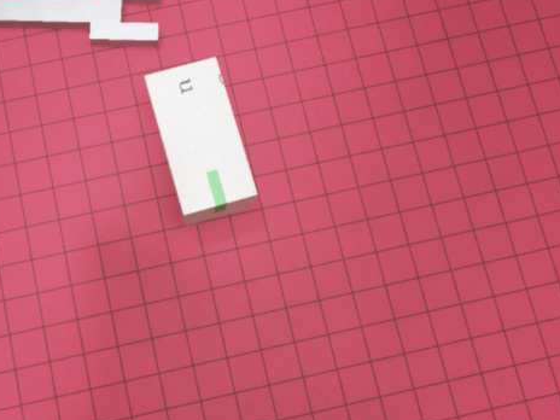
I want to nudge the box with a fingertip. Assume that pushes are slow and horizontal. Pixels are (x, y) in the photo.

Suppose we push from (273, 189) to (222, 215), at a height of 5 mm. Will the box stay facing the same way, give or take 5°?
No.

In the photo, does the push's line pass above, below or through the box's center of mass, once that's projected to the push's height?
Below it

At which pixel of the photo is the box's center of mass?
(199, 145)
